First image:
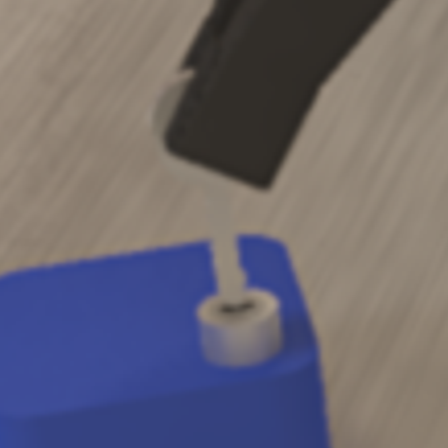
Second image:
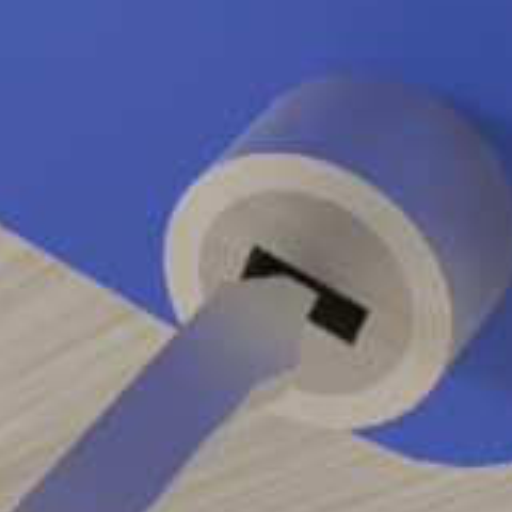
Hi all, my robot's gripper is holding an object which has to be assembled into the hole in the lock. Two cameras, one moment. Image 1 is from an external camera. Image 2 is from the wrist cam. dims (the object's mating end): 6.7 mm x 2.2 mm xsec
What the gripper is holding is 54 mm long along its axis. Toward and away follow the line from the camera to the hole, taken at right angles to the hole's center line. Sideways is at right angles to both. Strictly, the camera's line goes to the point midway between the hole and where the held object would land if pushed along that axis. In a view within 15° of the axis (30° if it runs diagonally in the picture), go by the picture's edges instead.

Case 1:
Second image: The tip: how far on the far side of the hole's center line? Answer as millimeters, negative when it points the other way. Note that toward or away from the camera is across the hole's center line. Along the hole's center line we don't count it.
-0.2

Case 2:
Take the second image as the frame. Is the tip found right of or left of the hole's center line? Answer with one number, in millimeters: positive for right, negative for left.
-0.1
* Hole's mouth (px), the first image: (237, 308)
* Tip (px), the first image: (236, 303)
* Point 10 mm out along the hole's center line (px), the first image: (231, 266)
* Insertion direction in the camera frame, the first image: [0.07, 0.88, 0.47]
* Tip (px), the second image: (295, 300)
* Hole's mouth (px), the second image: (303, 294)
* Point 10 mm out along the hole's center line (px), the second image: (220, 389)
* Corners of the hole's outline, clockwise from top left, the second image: (254, 242), (370, 309), (353, 346), (238, 280)
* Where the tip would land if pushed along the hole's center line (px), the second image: (303, 291)
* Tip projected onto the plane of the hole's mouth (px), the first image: (236, 307)
